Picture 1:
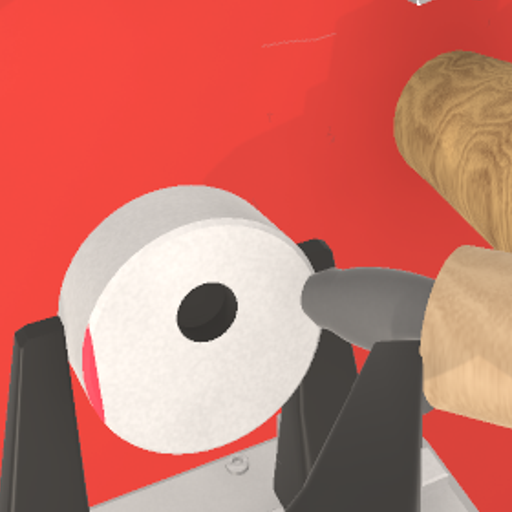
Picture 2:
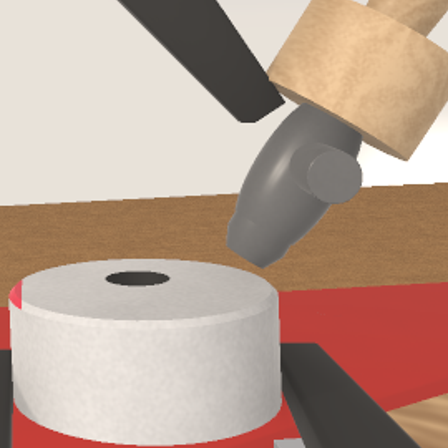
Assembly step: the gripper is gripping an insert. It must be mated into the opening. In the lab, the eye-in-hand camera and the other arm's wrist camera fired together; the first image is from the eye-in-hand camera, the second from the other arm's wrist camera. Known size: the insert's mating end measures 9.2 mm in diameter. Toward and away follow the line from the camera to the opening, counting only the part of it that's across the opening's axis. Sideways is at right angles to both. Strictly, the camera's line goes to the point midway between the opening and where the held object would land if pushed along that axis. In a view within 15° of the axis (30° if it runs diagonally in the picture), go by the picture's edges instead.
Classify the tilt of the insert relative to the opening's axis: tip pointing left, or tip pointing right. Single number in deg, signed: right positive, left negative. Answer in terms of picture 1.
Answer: -28
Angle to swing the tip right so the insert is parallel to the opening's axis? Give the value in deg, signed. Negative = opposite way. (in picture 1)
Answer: 28
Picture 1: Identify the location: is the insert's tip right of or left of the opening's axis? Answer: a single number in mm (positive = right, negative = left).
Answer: 13.2
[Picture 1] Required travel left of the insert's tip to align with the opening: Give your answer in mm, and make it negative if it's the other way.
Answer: 13.2
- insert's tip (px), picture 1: (311, 294)
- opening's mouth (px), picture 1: (207, 312)
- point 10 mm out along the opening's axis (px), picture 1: (231, 341)
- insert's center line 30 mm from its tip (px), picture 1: (493, 334)
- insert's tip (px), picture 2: (244, 256)
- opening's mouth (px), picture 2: (137, 278)
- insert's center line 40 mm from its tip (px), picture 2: (392, 26)
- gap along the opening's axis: 3.0 mm
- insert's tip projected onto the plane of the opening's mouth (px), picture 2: (245, 276)
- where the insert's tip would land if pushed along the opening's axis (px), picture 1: (303, 286)
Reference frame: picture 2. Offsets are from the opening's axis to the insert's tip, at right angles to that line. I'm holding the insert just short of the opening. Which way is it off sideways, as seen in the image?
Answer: Right.
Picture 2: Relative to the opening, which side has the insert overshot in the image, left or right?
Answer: Right
